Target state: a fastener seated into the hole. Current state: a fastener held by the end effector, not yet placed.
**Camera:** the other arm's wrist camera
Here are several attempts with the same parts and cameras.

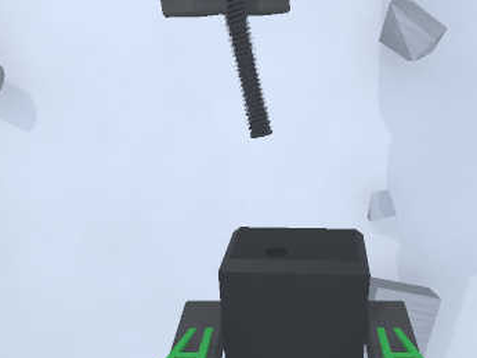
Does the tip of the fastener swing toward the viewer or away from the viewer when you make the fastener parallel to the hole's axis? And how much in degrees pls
Away, 5°
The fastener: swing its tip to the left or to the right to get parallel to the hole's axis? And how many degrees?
Left, 11°
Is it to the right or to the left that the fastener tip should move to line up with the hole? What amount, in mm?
Right, 2.6 mm
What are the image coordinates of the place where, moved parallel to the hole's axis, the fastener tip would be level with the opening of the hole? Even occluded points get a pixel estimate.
[264, 243]

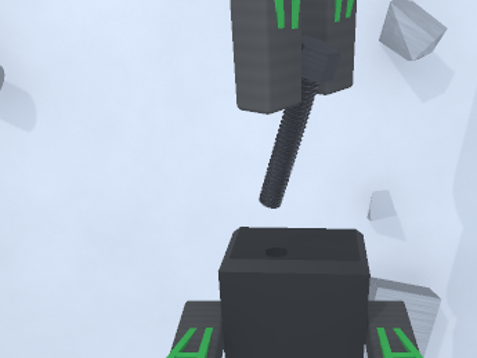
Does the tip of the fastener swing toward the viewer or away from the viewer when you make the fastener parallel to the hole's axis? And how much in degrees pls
Toward, 13°
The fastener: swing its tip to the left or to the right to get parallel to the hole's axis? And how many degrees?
Right, 16°
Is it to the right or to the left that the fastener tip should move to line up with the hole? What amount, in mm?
Right, 1.2 mm
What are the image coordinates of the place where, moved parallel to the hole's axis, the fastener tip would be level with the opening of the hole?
[270, 253]

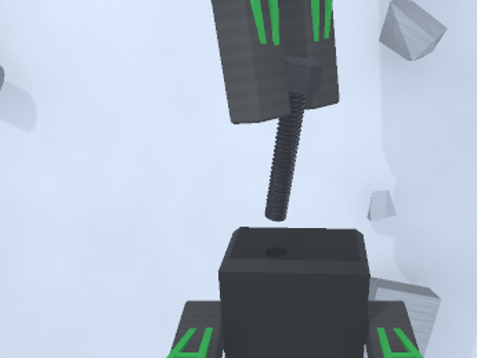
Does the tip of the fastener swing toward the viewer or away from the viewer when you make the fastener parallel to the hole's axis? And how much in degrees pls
Toward, 7°
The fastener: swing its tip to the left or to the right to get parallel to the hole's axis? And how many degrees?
Right, 9°
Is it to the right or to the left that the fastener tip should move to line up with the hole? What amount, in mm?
Right, 0.1 mm
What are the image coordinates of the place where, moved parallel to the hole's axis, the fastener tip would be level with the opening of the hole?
[275, 246]

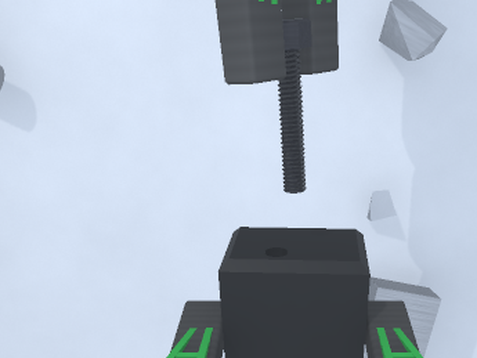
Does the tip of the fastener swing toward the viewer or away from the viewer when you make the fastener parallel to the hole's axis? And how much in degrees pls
0°
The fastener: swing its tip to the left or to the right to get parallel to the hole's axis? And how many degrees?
Left, 3°
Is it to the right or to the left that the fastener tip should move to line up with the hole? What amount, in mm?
Left, 4.1 mm
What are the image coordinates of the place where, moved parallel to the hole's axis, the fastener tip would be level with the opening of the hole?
[294, 246]

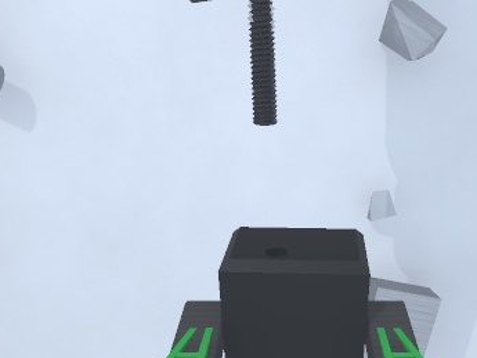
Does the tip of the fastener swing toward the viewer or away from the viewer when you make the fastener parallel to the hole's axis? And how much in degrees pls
Toward, 2°
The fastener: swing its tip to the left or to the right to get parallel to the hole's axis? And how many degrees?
Left, 1°
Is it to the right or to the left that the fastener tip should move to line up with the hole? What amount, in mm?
Right, 1.8 mm
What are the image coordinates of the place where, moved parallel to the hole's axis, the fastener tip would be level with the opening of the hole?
[268, 249]

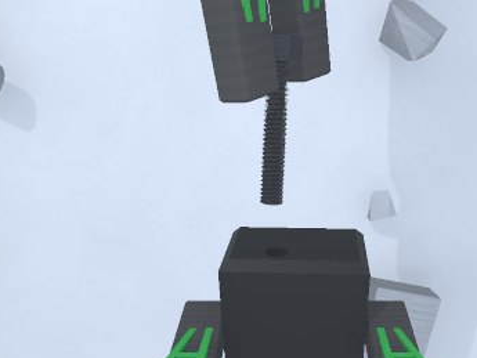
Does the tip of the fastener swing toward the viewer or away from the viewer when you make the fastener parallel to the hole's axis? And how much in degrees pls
Away, 5°
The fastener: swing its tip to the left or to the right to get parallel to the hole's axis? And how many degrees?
Right, 4°
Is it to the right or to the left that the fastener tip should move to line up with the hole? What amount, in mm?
Right, 0.9 mm
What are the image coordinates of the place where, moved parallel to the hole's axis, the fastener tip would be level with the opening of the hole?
[272, 250]

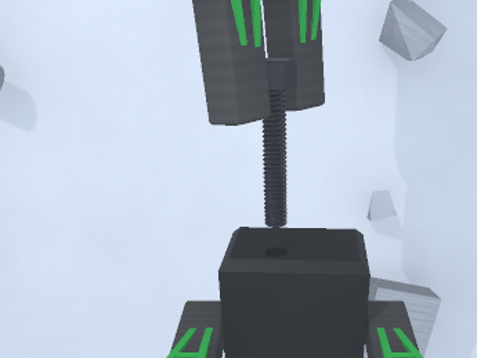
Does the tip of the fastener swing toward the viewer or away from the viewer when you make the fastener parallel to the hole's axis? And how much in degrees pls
0°
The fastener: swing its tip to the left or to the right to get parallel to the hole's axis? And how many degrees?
0°
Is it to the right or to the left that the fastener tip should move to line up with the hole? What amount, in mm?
0.0 mm
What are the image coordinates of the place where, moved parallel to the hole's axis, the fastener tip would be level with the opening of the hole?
[276, 252]

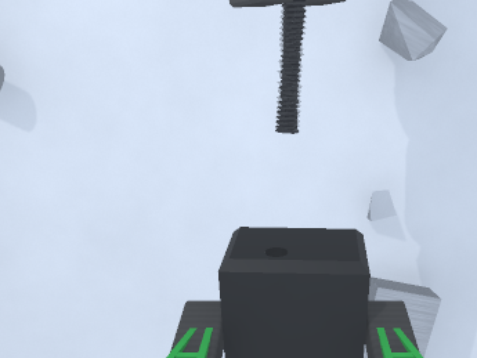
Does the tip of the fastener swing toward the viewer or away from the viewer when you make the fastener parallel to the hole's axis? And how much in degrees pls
Away, 5°
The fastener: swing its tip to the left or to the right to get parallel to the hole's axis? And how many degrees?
Right, 4°
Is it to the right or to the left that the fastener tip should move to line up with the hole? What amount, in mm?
Left, 2.5 mm
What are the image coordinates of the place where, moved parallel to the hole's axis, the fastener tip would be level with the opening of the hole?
[287, 249]
